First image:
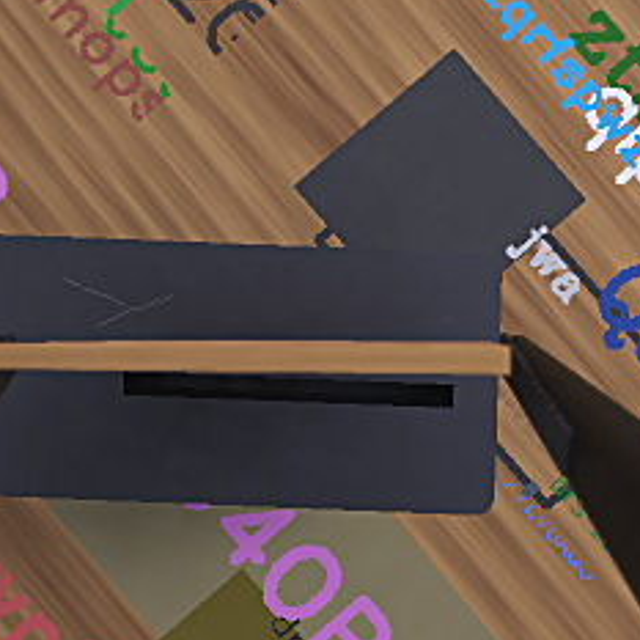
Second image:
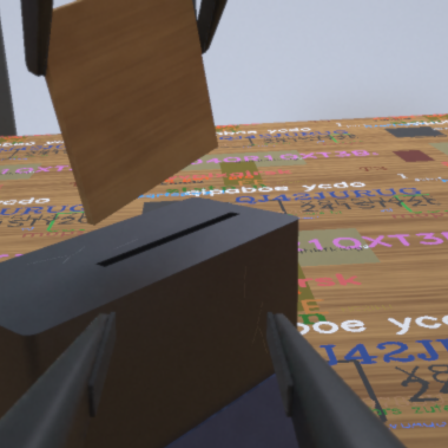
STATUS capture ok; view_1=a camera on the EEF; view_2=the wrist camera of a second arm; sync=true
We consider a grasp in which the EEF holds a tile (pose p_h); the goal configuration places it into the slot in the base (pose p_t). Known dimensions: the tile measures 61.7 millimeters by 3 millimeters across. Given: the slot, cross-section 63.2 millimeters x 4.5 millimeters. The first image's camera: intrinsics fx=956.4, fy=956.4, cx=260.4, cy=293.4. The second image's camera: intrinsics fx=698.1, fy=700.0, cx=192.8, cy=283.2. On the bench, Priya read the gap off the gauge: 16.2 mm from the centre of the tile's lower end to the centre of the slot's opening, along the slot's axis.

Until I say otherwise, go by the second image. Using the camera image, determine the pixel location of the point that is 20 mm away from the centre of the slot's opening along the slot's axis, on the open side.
x=170, y=175
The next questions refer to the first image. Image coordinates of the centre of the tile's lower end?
x=308, y=349
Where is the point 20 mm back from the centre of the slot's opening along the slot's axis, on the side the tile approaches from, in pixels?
x=291, y=399
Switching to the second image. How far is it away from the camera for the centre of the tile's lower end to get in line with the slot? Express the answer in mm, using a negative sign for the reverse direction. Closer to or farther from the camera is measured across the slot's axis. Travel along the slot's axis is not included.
-7.9
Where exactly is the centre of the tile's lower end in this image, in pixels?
x=158, y=182
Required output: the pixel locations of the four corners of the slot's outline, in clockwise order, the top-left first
x=94, y=263, x=230, y=211, x=240, y=213, x=104, y=267
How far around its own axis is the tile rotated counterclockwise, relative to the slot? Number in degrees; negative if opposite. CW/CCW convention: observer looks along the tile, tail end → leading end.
+2.3
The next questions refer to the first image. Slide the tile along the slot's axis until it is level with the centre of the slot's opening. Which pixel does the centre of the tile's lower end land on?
x=304, y=346
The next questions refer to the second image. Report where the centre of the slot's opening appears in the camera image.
x=174, y=236
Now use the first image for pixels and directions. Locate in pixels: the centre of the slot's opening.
x=288, y=389
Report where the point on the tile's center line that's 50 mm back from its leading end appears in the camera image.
x=247, y=356
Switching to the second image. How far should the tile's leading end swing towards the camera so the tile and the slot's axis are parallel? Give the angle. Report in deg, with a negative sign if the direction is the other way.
+7.7
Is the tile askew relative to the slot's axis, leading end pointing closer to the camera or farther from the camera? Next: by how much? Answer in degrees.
Farther, 7.7 deg
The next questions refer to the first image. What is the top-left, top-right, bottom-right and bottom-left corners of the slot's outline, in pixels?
x=124, y=371, x=453, y=384, x=453, y=408, x=122, y=395
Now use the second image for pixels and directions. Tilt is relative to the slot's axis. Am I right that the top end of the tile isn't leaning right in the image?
Yes
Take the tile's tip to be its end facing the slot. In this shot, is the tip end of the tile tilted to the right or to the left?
It's tilted to the right.
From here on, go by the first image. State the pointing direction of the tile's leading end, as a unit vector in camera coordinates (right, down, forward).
[0.20, 0.04, 0.98]
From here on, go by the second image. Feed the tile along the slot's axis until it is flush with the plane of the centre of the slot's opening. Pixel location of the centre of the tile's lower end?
x=161, y=230
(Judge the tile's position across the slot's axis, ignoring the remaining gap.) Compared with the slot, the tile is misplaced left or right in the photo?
Left
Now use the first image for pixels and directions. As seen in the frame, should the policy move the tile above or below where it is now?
Below
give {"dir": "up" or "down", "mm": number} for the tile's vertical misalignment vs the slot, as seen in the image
{"dir": "up", "mm": 8.2}
